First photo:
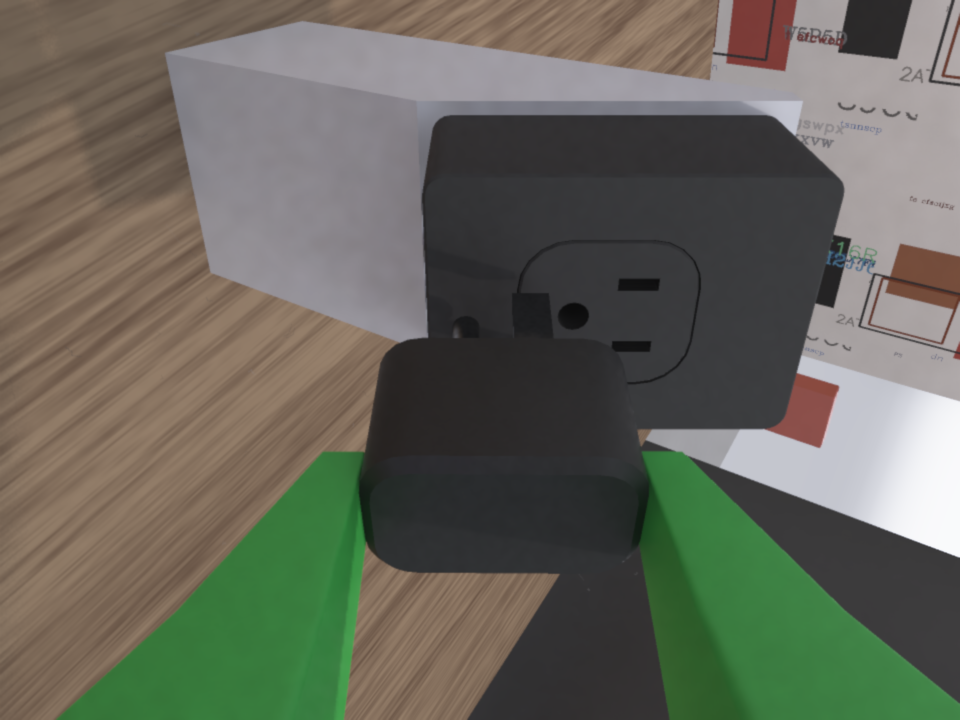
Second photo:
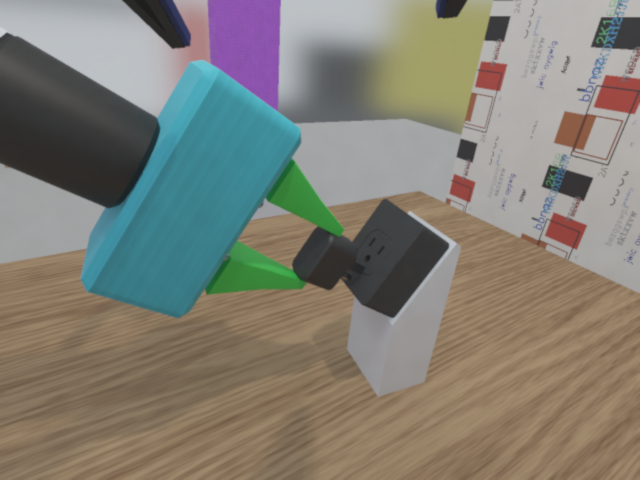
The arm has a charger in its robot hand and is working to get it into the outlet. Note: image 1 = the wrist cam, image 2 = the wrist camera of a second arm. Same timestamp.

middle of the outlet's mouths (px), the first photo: (606, 316)
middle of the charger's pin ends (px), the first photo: (499, 325)
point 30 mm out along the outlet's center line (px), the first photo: (633, 419)
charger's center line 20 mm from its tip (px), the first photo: (500, 400)
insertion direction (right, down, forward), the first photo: [0.00, -0.55, 0.84]
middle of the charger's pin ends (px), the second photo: (354, 271)
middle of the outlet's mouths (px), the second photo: (372, 251)
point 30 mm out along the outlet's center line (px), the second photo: (343, 235)
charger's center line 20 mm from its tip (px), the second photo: (335, 263)
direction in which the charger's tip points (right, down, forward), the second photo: [0.69, 0.35, 0.63]
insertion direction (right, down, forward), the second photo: [0.72, 0.39, 0.57]
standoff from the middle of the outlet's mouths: 2.8 mm
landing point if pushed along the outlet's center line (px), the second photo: (357, 272)
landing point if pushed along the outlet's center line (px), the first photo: (499, 317)
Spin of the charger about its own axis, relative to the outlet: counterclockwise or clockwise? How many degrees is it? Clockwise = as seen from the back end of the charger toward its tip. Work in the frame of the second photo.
0 degrees
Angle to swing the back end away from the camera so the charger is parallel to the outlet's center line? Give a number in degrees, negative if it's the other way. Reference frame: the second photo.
5
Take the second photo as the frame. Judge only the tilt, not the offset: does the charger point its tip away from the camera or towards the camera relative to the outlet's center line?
away
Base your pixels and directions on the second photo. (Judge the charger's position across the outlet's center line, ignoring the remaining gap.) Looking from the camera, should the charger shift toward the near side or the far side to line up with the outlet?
Near side
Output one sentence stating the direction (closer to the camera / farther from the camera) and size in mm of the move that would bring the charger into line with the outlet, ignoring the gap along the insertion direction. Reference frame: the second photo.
Move it 3.9 mm closer to the camera.
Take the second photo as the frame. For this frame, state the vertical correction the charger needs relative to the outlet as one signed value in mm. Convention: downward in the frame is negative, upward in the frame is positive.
+18.7 mm
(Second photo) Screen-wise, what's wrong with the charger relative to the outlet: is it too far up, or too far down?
It's too far down on the screen.
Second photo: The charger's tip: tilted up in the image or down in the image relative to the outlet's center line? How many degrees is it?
2 degrees up
